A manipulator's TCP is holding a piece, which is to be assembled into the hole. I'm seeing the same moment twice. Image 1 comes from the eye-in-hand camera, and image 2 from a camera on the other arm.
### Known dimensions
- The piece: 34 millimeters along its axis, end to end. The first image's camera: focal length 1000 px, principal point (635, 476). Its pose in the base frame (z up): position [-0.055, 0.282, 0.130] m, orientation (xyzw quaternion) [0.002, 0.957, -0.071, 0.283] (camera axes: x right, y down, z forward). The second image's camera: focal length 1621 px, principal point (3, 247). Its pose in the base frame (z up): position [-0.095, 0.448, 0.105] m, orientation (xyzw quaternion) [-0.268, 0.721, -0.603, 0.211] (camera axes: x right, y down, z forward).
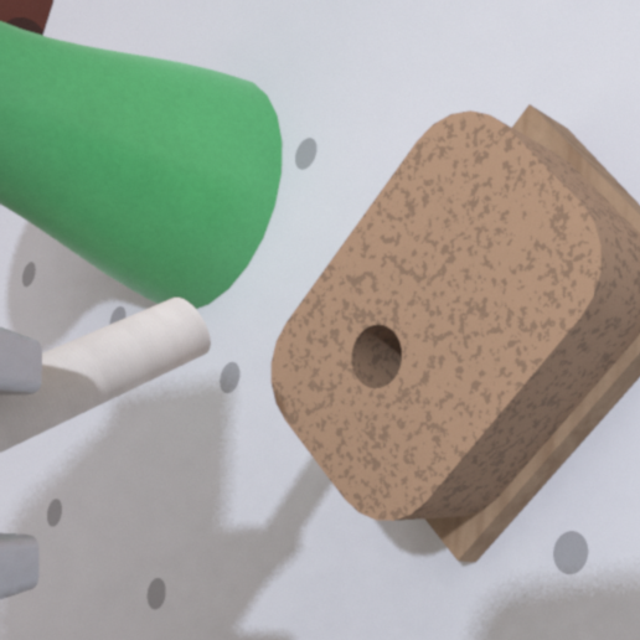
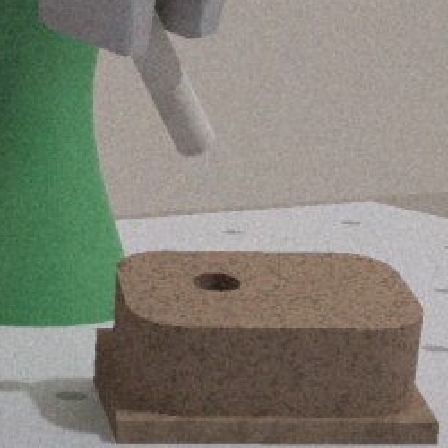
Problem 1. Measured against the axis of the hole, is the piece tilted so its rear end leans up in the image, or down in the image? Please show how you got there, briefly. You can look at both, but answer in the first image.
Tip at (188, 326)
10 mm back along its center line: (90, 371)
If it were straight, that would be at (88, 310)
The difference has a component of 60.6 px down in the image
At about 11.93 px/mm, that's 60.6 / 11.93 = 5.1 mm
Its rear end leans asin(5.1 / 10) = 31° that way, so its tip points up in the image
Answer: down
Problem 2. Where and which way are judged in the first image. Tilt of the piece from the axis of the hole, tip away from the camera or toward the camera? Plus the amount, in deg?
toward, 6°
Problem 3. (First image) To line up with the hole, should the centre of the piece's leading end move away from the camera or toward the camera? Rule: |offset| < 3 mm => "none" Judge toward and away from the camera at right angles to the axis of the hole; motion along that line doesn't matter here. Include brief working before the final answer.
The first image: tip at (188, 326), hole at (376, 356)
The second image: tip at (196, 143), hole at (216, 282)
Let g be the gap along the axis, d the offset away from the first image's camera, and s the offset downward in the first image
s ≈ 0.1 mm
In the first image it looks 16.8 mm out along the axis: 0.65 g + 0.76 d = 16.8
In the second image it looks 19.1 mm out along the axis: 0.93 g + 0.26 d - 0.27 s = 19.1
Solving: g = 18.9 mm, d = 5.9 mm
Answer: toward
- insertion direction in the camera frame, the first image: [0.43, 0.00, 0.90]
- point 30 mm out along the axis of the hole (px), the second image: (233, 76)
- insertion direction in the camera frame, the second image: [-0.03, 0.93, 0.36]
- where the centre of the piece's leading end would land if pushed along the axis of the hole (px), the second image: (187, 269)
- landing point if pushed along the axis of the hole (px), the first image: (333, 350)
